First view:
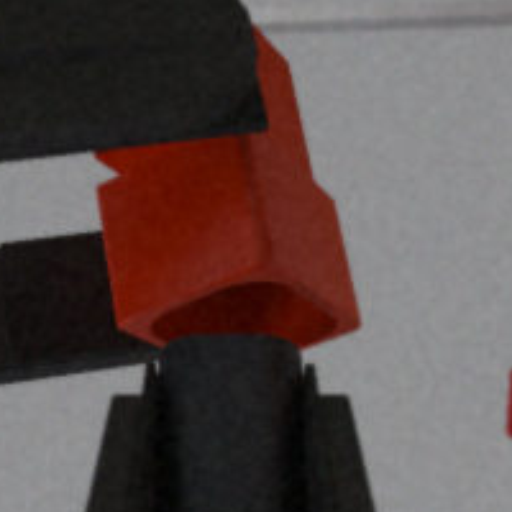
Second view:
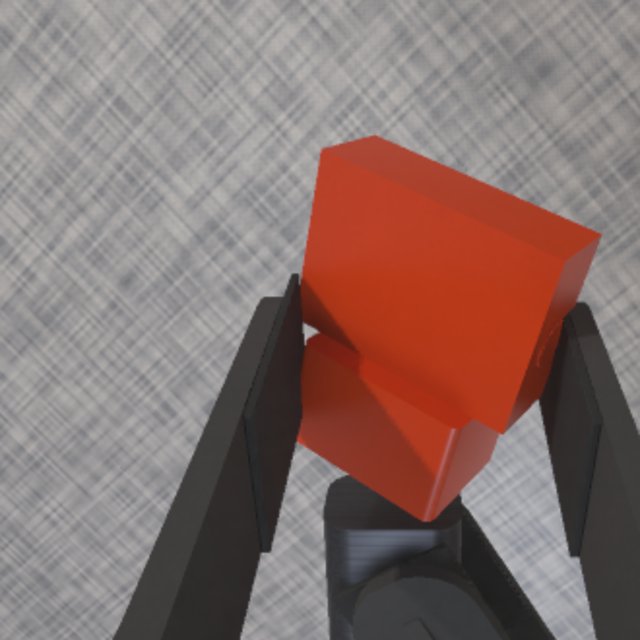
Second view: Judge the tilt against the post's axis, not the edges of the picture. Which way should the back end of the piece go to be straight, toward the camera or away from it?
Away from the camera, by 11°.
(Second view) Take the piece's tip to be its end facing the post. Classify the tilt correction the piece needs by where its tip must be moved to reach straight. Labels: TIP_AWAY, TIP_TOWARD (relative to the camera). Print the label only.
TIP_TOWARD
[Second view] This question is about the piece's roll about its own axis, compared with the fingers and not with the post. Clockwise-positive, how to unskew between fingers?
-32°
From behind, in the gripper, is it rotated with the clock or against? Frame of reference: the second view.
with
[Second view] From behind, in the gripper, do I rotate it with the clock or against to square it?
against
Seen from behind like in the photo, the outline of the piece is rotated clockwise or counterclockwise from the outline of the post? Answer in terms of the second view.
clockwise
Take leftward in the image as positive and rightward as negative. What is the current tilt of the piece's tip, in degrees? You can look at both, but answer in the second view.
12°
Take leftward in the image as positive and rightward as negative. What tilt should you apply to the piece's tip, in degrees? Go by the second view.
-12°
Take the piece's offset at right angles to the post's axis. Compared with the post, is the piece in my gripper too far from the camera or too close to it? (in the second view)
It's too far from the camera.
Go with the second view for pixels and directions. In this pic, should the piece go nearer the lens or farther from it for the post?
Nearer
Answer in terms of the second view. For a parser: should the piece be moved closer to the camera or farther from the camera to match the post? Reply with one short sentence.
It should be moved closer to the camera.
